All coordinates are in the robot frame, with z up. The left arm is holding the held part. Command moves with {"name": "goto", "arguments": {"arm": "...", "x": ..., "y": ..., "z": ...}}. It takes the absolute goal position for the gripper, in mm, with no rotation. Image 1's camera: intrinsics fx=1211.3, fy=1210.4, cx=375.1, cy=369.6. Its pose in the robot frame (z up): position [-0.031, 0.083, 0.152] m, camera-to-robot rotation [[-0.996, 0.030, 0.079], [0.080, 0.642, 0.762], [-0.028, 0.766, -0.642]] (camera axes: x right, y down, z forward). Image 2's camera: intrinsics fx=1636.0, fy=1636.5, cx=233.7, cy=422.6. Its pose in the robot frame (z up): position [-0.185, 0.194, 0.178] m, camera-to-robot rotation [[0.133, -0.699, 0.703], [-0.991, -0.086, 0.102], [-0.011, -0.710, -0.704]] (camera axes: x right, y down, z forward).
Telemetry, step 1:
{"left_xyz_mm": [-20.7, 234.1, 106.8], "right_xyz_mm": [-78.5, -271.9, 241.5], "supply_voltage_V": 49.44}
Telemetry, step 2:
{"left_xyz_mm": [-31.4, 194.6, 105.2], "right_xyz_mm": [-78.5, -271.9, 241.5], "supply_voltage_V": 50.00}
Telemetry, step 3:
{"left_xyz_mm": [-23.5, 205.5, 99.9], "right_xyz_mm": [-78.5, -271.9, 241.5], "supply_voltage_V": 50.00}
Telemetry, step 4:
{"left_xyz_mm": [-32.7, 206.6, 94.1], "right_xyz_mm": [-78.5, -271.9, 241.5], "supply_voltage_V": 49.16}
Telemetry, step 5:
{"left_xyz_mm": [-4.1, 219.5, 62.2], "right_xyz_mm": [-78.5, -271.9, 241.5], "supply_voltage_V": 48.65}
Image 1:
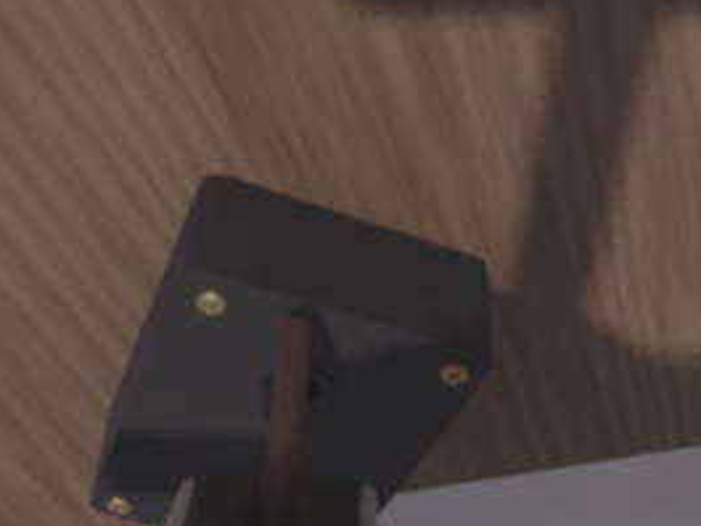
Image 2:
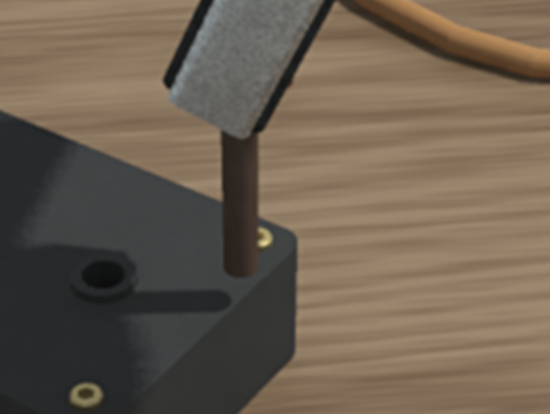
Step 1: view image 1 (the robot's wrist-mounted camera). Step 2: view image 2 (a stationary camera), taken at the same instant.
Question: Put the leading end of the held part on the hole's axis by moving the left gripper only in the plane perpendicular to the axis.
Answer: {"name": "goto", "arguments": {"arm": "left", "x": -2.4, "y": 240.3, "z": 62.2}}
